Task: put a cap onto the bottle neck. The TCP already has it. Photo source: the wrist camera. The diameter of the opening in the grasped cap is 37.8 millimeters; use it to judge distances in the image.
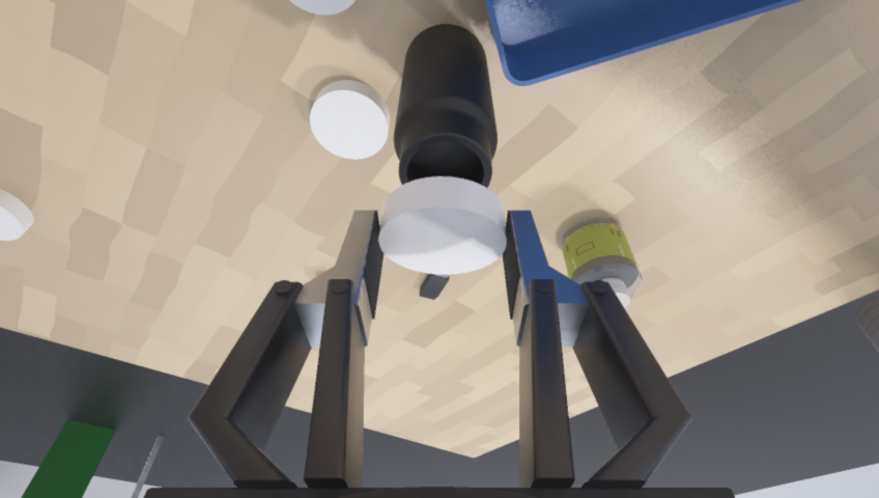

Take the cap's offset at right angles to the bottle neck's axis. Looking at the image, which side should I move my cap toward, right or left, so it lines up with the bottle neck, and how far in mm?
Right, 1 mm
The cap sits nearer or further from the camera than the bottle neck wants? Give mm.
Further, 1 mm.
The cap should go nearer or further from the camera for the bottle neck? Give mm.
Nearer, 1 mm.
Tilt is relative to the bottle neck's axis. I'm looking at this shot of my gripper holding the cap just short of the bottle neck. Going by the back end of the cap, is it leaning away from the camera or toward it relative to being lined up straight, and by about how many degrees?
Away from the camera, 13°
